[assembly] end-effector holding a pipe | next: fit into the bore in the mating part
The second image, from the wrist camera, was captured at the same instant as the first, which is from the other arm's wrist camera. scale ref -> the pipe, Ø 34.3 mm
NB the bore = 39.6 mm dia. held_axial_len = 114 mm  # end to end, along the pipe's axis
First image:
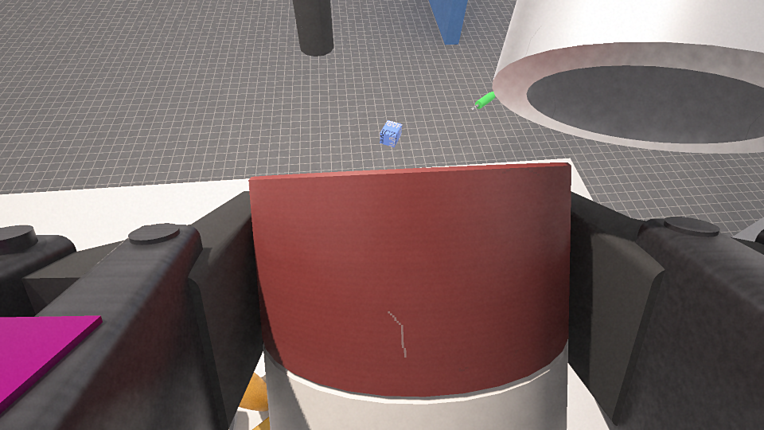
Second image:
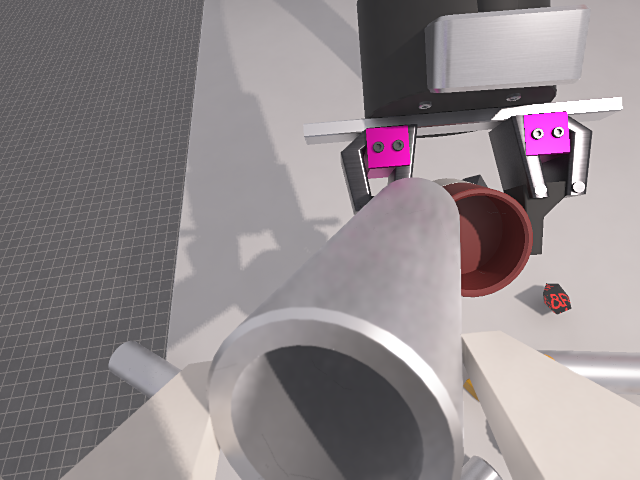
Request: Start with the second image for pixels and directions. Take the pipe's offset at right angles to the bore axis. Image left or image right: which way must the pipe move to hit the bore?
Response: Image right
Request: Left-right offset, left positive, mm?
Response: 27.6 mm
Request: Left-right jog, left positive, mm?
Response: -27.6 mm
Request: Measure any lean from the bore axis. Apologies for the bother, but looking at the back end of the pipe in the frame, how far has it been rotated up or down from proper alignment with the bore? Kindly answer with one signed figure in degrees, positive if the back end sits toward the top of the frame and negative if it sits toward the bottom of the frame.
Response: -3°
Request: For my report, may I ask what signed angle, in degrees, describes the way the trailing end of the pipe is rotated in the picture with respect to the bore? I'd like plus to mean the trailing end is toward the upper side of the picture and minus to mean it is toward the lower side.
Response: -3°
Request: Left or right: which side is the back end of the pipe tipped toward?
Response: Left
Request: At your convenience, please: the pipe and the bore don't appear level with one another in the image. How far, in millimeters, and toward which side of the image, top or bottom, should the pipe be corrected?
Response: Toward the bottom, 10.3 mm
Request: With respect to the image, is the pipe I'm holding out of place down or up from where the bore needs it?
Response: up
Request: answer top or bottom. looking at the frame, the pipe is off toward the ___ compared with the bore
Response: top
